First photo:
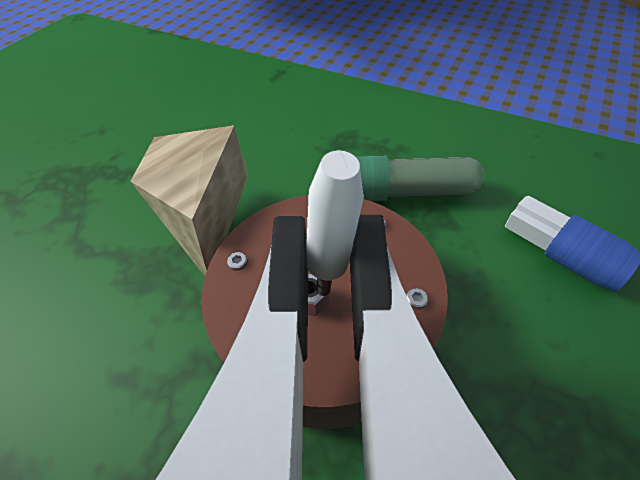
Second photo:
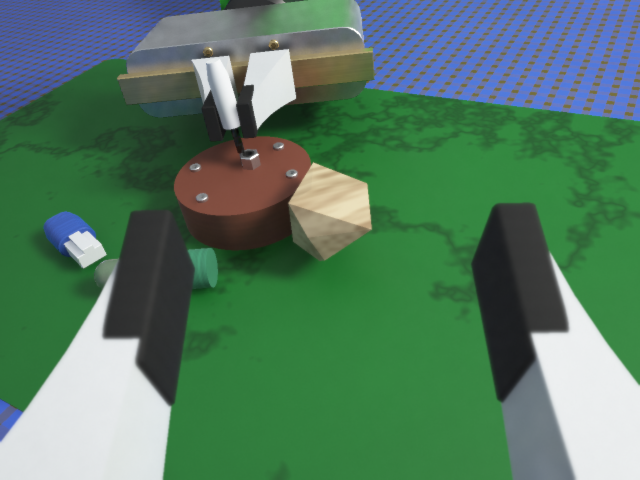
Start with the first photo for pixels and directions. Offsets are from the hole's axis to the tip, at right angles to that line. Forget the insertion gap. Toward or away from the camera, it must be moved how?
Away from the camera

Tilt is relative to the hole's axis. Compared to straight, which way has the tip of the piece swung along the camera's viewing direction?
Away from the camera

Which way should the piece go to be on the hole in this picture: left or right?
left

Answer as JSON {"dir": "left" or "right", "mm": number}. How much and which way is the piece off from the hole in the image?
{"dir": "right", "mm": 3.4}

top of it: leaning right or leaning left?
right

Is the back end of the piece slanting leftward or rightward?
It slants rightward.
